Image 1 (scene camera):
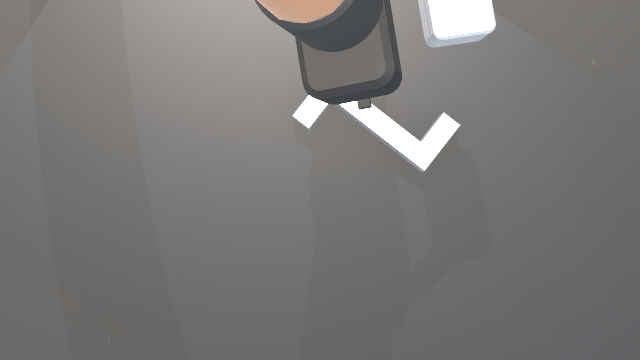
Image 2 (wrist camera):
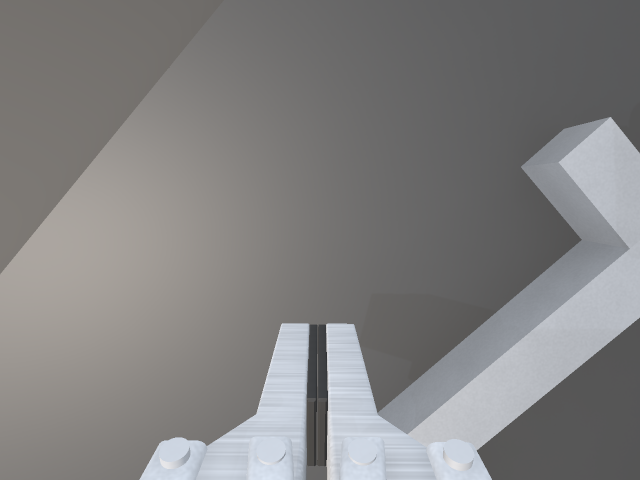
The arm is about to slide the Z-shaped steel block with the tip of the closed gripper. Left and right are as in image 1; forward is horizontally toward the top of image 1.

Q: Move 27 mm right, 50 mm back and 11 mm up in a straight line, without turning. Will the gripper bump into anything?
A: No.
